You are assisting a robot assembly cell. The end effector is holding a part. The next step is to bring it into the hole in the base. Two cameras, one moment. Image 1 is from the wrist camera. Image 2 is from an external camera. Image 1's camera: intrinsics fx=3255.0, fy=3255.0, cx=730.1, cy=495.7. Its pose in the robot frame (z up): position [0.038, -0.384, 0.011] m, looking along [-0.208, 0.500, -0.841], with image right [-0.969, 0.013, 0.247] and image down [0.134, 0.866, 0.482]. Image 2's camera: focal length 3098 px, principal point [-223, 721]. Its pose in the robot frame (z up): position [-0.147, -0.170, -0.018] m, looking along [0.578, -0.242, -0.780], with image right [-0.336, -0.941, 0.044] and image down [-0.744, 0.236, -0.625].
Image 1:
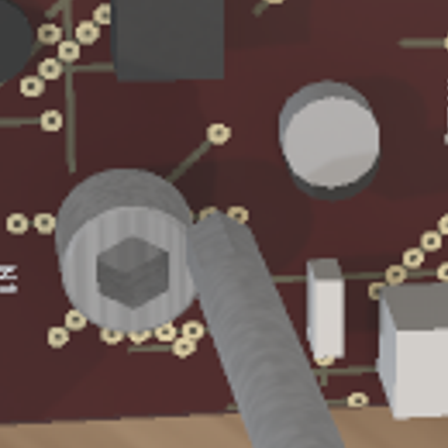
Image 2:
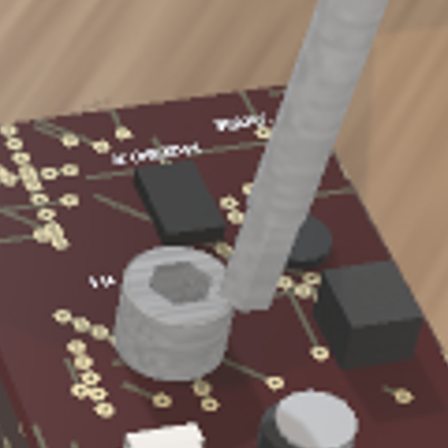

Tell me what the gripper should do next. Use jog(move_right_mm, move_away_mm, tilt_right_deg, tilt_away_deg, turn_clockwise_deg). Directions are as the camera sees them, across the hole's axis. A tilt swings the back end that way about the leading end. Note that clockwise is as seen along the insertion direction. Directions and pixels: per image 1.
jog(-6.3, 2.2, -2, 6, 0)
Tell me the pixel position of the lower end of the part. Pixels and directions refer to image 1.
[217, 243]
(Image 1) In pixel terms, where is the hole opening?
[133, 272]
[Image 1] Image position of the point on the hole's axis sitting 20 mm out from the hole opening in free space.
[160, 397]
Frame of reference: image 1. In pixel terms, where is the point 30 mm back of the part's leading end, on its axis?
[275, 388]
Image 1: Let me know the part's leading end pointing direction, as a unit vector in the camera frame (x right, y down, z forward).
[-0.26, -0.38, 0.89]
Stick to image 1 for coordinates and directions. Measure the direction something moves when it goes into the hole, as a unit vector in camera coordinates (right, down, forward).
[-0.25, -0.48, 0.84]
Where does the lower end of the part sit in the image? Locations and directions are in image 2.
[244, 295]
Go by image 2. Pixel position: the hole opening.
[180, 282]
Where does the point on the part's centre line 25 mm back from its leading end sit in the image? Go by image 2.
[328, 68]
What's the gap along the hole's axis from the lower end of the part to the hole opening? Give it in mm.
3.1 mm
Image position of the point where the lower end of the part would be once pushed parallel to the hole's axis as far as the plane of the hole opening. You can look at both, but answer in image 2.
[239, 320]
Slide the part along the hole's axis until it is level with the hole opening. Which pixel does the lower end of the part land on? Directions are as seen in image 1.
[212, 226]
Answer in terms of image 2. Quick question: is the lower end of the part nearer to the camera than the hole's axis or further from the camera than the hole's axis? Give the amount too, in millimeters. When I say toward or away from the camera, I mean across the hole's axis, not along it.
Nearer, 3.5 mm
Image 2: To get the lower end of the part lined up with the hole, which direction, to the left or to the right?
Left
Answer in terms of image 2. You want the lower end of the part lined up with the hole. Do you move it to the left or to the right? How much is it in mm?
Left, 5.7 mm
